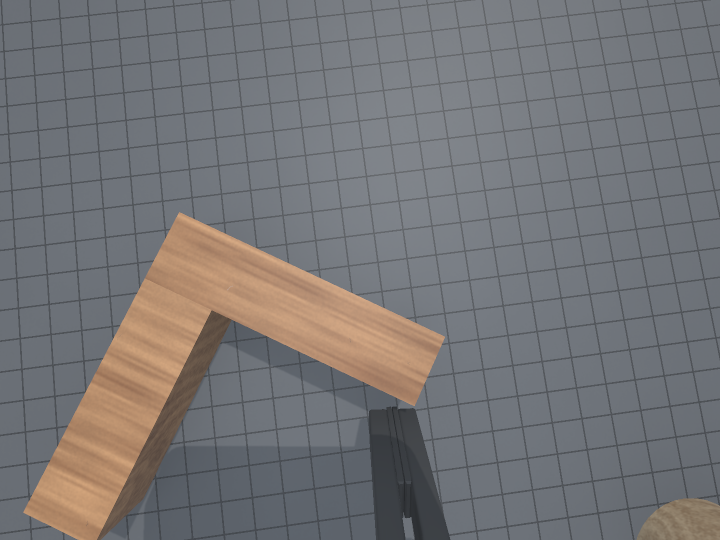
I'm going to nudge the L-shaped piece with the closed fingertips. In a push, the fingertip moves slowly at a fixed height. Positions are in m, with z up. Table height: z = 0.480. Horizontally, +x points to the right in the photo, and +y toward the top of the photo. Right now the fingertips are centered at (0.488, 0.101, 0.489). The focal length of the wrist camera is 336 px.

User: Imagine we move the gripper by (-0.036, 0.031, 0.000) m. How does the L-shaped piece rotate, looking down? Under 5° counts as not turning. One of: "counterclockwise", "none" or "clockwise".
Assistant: counterclockwise

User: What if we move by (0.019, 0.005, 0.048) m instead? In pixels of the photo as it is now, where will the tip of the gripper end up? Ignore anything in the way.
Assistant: (537, 495)

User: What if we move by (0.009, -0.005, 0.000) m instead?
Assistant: (419, 437)

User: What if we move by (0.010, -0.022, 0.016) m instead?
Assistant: (440, 537)

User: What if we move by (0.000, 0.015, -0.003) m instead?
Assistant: (390, 369)
